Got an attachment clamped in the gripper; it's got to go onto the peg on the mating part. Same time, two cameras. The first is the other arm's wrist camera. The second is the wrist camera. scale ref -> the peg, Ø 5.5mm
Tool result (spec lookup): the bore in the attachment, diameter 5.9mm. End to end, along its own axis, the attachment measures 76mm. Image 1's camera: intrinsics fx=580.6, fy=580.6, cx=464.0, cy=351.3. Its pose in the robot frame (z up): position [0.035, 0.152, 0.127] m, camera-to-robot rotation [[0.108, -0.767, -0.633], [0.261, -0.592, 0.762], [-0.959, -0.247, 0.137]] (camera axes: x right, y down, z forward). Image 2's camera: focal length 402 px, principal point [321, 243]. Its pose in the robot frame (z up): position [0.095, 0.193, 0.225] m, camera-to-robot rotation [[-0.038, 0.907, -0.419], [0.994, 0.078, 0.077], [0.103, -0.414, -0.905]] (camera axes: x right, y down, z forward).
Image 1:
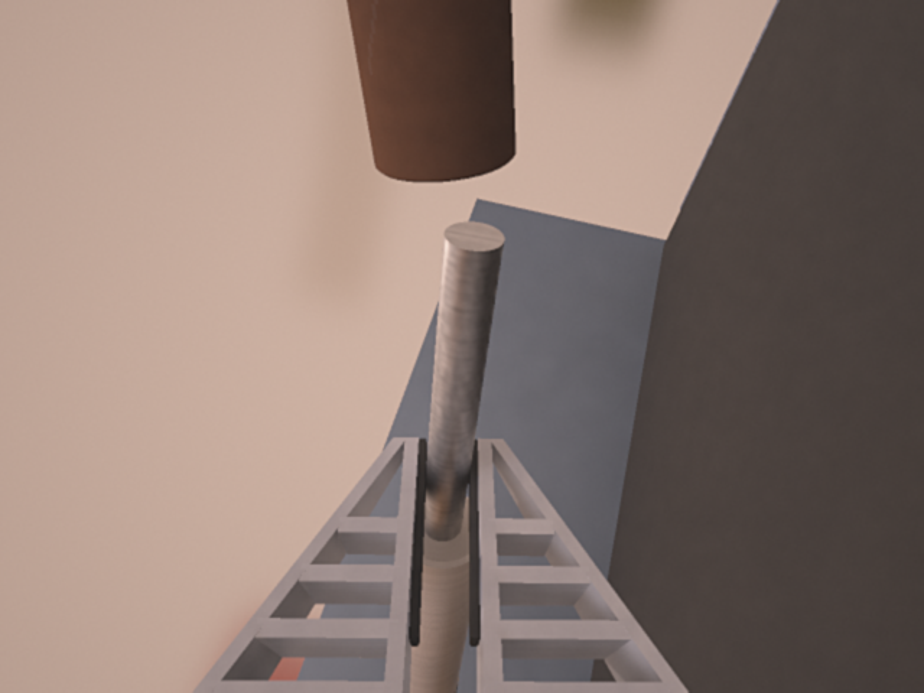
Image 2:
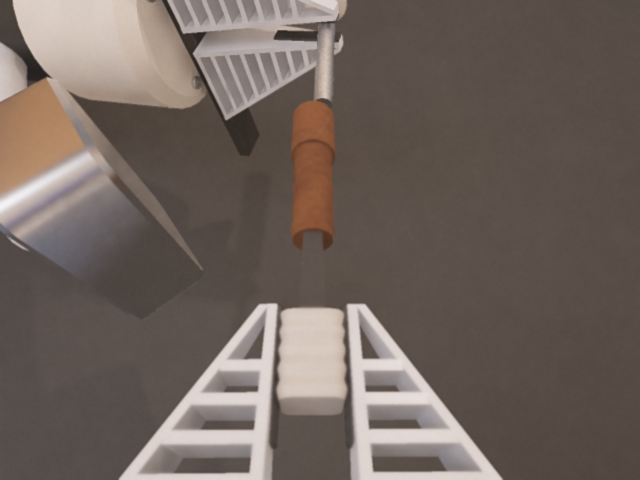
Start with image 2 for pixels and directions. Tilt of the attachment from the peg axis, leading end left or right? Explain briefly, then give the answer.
Leading end at [313, 117]
50 mm back along its center line: [312, 271]
If it were straight, that would be at [303, 289]
The difference has a component of 8.5 px right
At about 4.72 px/mm, that's 8.5 / 4.72 = 1.8 mm
Its back end leans asin(1.8 / 50) = 2° that way, so its leading end points left
Answer: Left
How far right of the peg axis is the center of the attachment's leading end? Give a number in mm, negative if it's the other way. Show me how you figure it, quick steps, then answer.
Leading end at [313, 117], peg at [322, 105]
Gap along the axis ≈ 7.5 mm
Pushed straight on, it lands at [314, 97]
Its miss has a component of 8.7 px left
Scale that way ≈ 3.49 px/mm
Offset = 8.7 / 3.49 = 2.5 mm
Answer: -2.5
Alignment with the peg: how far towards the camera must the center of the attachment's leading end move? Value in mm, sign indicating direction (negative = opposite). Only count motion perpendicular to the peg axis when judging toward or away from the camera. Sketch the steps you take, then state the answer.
Image 2: leading end at [313, 117], peg at [322, 105]
Image 1: leading end at [445, 159], peg at [474, 235]
Let g be the gap along the axis, d the offset away from image 2's camera, and s the offset to the right in image 2
s ≈ -2.5 mm
In image 2 it looks 3.4 mm out along the axis: 0.71 g + 0.71 d + 0.01 s = 3.4
In image 1 it looks -2.9 mm across the axis (right is positive): 0.99 d + 0.14 s = -2.9
Solving: g = 7.4 mm, d = -2.6 mm
Answer: -2.6
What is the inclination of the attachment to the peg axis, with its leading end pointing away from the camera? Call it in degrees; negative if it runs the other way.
10
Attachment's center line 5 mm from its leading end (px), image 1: [438, 92]
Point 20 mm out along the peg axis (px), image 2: [320, 161]
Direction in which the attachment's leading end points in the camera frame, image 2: [-0.01, -0.81, 0.59]
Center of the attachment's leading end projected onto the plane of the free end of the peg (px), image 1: [439, 243]
